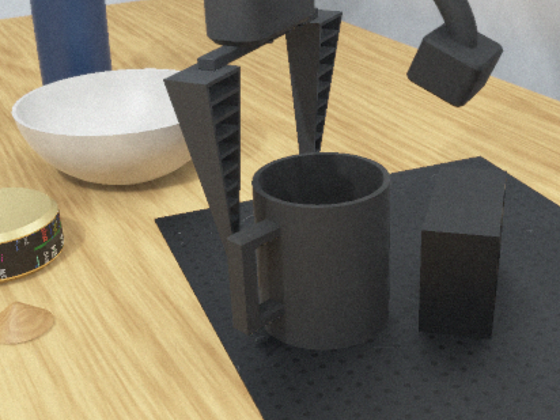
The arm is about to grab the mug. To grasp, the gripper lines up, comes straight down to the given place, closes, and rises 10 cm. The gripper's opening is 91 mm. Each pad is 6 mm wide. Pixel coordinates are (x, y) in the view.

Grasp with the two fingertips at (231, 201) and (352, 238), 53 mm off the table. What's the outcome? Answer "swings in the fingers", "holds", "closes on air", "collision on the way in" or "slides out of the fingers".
holds
